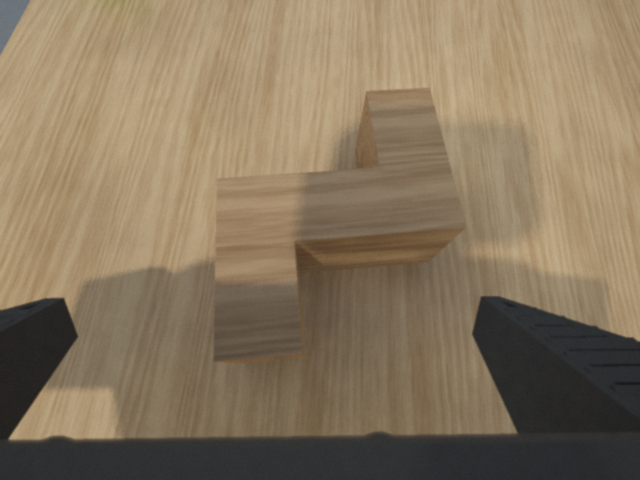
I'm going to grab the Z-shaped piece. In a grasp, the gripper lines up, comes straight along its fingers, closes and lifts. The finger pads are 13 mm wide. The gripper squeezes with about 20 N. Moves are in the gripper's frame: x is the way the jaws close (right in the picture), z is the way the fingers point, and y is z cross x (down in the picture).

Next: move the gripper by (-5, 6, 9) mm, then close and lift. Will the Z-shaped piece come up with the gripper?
Yes

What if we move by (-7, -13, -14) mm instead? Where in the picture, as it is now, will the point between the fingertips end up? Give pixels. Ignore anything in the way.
(231, 307)

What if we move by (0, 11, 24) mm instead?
(284, 300)

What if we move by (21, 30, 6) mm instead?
(347, 381)
